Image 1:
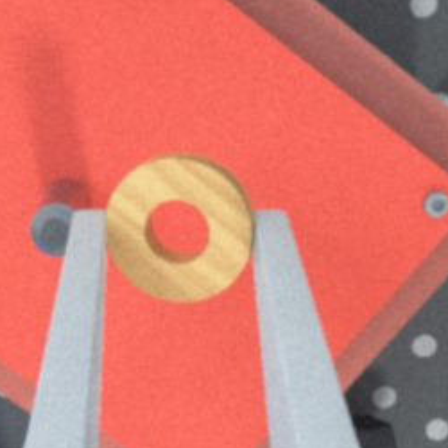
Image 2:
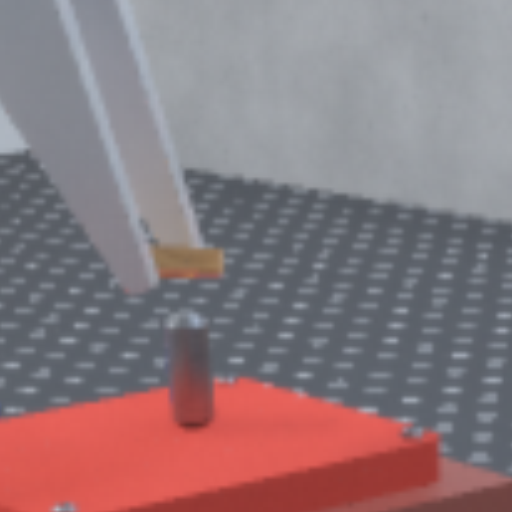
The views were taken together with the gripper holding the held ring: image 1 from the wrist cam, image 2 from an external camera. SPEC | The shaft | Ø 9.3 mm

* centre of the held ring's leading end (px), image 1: (183, 222)
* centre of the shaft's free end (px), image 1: (56, 233)
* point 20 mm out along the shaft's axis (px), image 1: (43, 269)
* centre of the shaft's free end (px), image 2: (184, 314)
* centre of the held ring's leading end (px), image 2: (168, 274)
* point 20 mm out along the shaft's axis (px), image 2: (176, 218)
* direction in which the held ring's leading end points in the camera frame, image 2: [0.01, 0.99, 0.12]
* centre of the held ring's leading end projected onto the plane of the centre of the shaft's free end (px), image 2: (173, 335)
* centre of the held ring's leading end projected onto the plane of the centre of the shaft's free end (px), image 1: (181, 203)

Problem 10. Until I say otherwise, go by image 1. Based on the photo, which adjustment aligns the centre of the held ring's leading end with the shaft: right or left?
left

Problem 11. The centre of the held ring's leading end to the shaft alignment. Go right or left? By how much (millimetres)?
left, 20.6 mm

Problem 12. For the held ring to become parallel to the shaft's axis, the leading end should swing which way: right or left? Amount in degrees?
left, 14.0°

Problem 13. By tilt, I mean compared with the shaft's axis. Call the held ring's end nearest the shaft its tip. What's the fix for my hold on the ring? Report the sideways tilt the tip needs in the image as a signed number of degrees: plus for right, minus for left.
-14.0°

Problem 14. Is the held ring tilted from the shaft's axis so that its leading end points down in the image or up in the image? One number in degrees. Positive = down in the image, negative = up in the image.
-2.6

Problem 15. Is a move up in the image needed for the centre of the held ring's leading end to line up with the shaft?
no
